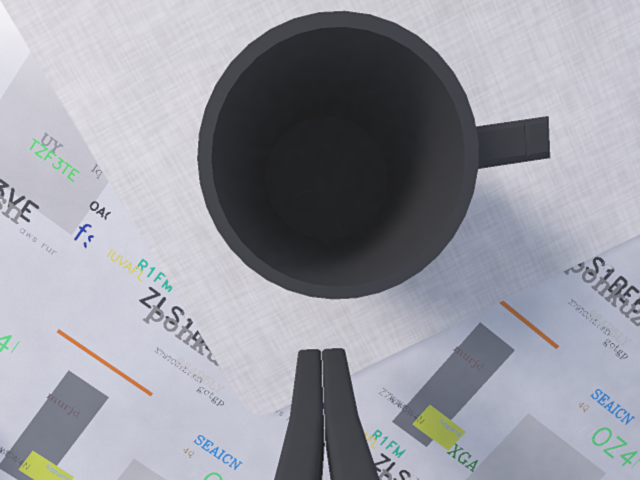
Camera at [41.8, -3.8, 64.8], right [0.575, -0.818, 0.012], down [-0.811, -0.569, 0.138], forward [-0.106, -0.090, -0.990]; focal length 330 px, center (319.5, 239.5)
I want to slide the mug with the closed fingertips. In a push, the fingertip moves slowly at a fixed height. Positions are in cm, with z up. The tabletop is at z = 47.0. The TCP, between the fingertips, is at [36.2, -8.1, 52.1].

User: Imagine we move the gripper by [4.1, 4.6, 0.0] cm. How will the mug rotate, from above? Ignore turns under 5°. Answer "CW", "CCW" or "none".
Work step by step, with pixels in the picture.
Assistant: The push goes from [322, 366] to [286, 222].
In the picture, it goes mostly up.
The center of mass is at [345, 173].
The push's line passes left of the center of mass.
Pushing up, left of the center of mass, turns it clockwise.
Answer: CW

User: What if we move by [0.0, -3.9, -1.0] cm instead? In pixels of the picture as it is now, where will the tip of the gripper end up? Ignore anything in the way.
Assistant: [391, 401]

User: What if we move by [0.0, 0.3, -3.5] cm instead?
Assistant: [315, 327]
